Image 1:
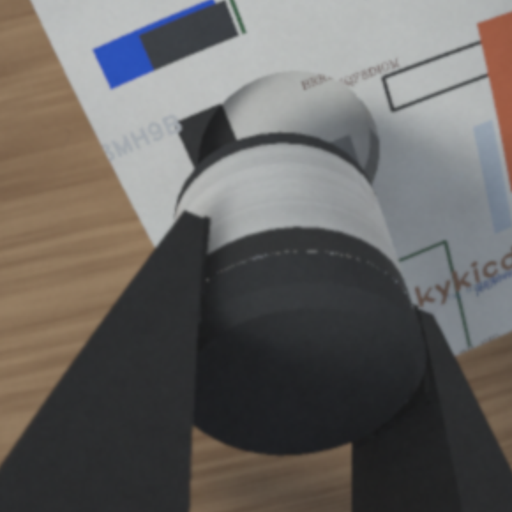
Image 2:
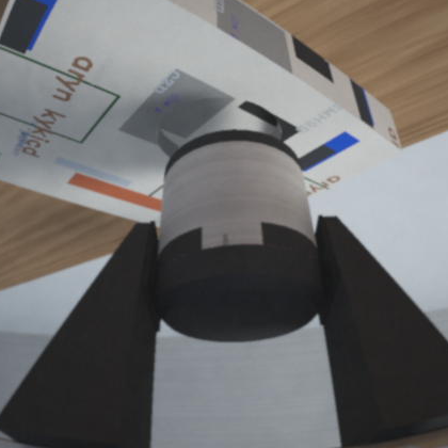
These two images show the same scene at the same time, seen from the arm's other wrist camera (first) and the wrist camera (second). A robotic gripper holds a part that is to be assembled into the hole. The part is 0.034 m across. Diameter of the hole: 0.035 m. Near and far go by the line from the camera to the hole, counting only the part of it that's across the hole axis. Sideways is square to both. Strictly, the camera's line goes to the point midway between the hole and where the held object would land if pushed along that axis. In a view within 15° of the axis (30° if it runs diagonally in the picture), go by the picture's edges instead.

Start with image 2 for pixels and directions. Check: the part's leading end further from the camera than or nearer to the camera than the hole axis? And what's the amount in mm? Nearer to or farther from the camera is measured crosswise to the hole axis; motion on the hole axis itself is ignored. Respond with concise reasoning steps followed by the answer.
Image 2: leading end at [233, 173], hole at [219, 138]
Image 1: leading end at [275, 213], hole at [290, 160]
Let g be the gap along the axis, d the offset away from image 2's camera, and s the offset to the right in image 2
s ≈ 3.4 mm
In image 2 it looks 8.9 mm out along the axis: 0.82 g + 0.58 d - 0.01 s = 8.9
In image 1 it looks 6.8 mm out along the axis: 0.43 g - 0.52 d - 0.74 s = 6.8
Solving: g = 14.9 mm, d = -5.6 mm
Answer: nearer, 5.6 mm

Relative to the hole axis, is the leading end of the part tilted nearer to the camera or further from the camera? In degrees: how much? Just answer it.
further, 10°
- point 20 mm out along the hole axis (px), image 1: [315, 208]
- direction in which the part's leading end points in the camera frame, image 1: [-0.11, -0.63, 0.77]
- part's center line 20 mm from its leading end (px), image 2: [236, 242]
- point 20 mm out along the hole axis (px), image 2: [220, 202]
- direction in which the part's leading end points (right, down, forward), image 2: [-0.03, -0.77, 0.64]
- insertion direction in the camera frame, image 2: [-0.03, -0.87, 0.49]
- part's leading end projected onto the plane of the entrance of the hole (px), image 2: [230, 126]
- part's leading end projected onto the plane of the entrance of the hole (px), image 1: [261, 178]
